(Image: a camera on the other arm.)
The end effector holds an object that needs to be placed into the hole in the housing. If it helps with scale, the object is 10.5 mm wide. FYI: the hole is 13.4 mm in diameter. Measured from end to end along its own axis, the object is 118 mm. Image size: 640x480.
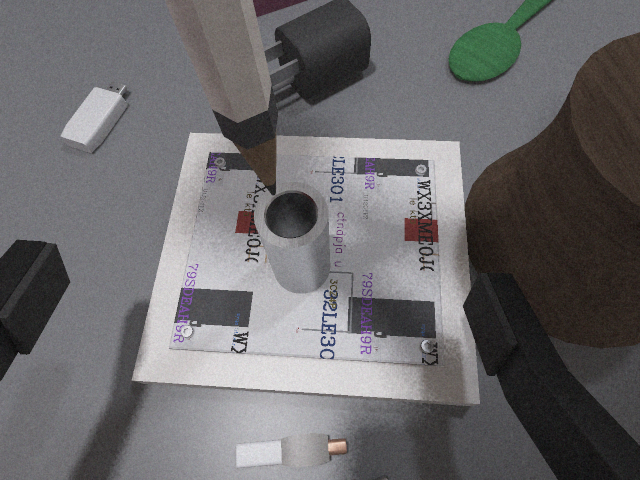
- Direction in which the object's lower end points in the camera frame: [0.06, 0.39, 0.92]
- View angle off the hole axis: 28.5°
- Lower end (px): [273, 193]
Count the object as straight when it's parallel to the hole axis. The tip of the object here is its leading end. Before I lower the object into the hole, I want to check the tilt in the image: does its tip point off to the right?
Yes
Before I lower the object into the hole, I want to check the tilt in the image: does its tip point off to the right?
Yes
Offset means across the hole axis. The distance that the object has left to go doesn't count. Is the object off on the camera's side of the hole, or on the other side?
the camera's side
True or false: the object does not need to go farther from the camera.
False
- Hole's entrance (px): [291, 213]
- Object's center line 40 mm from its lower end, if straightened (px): [237, 53]
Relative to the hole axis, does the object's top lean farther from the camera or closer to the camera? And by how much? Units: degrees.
Closer, 1.1°
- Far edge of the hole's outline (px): [286, 192]
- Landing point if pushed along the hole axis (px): [281, 222]
